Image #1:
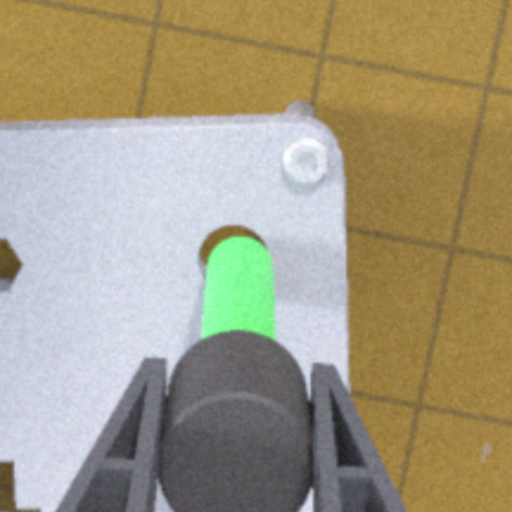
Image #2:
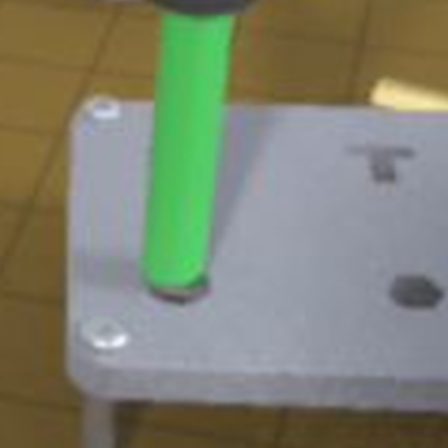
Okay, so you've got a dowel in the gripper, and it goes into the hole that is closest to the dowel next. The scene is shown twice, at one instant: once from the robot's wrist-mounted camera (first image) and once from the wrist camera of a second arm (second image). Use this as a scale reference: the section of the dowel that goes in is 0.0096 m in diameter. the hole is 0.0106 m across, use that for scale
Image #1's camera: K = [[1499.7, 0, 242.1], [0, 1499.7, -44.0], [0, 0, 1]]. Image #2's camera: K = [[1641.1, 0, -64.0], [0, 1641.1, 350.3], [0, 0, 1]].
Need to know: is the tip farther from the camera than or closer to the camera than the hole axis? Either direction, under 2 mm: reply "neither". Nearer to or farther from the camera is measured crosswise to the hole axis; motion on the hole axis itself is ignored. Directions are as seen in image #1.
neither
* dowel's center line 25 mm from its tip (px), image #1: [239, 329]
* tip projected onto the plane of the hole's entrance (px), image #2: [170, 280]
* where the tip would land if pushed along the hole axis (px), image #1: [240, 262]

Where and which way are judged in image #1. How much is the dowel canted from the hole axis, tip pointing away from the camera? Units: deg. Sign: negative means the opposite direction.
0.0
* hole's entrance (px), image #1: [233, 259]
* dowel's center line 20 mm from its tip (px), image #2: [182, 155]
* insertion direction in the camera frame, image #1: [0.01, -0.11, 0.99]
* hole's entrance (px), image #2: [177, 283]
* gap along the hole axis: 3 mm
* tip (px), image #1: [240, 268]
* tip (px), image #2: [171, 266]
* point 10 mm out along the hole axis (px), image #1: [232, 280]
